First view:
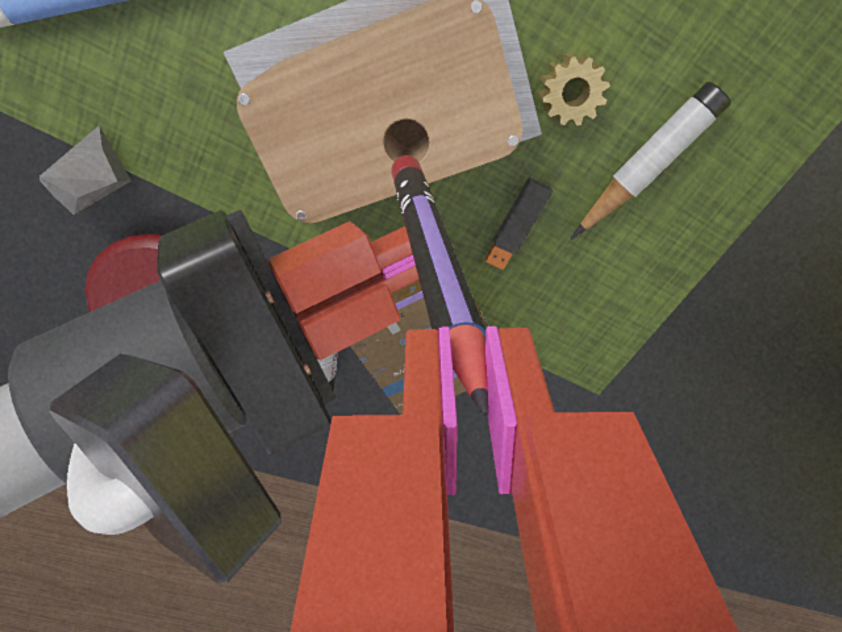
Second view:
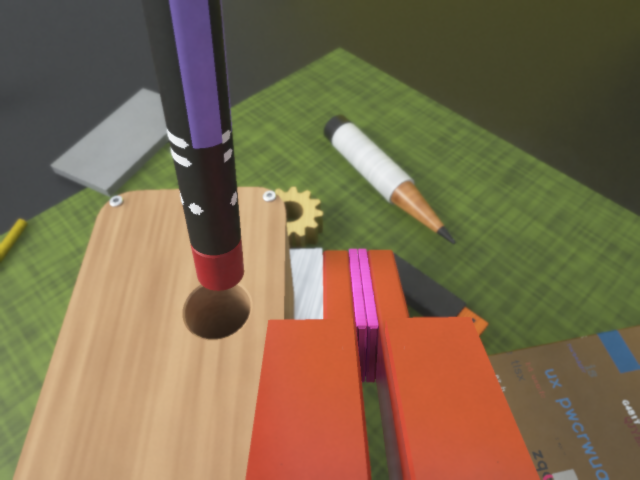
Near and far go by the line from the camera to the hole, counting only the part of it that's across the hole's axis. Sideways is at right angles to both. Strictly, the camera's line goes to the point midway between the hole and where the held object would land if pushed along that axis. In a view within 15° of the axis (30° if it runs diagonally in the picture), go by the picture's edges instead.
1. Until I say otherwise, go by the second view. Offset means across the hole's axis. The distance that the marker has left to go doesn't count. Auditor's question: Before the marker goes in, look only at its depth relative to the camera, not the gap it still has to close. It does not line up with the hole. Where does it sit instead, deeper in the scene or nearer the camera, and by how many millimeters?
Nearer the camera, 3.3 mm
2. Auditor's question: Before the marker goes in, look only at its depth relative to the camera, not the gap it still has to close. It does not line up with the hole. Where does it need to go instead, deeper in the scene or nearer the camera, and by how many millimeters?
Deeper in the scene, 3.3 mm
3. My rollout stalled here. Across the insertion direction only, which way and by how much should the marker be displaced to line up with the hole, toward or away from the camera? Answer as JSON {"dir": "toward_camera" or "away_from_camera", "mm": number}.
{"dir": "away_from_camera", "mm": 3.3}
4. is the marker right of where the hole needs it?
yes
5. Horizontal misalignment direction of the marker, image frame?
right
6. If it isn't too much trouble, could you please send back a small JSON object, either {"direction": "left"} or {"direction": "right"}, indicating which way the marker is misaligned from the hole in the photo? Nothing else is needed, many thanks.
{"direction": "right"}
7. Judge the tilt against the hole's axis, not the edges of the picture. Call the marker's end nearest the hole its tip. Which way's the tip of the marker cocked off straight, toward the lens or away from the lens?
Toward
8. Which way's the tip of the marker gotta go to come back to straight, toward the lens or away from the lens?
Away
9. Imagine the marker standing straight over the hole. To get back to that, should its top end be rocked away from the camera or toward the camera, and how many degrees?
Toward the camera, 4 degrees.
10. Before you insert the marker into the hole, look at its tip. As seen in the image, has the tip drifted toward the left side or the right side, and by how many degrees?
The left side, 7 degrees
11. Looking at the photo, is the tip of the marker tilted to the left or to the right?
To the left.
